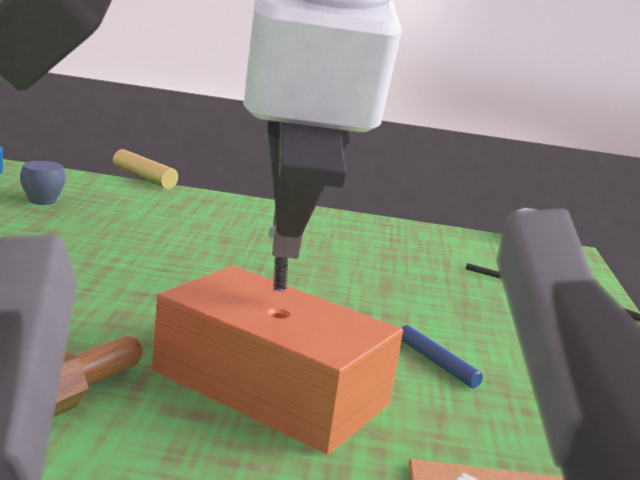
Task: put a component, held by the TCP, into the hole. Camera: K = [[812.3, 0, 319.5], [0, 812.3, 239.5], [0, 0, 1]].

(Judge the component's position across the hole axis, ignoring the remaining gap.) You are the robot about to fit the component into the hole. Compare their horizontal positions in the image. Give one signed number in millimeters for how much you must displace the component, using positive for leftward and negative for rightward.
-0.7 mm
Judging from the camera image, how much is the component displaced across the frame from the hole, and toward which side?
0.7 mm toward the left
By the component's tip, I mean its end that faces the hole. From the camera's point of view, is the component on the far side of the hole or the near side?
The far side
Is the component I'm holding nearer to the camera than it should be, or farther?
It's farther than it should be.
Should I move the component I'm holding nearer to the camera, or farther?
I should move it nearer.
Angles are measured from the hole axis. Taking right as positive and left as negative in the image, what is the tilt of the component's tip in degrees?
4°
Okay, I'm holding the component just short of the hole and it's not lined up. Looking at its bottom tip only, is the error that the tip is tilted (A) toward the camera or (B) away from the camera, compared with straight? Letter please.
A
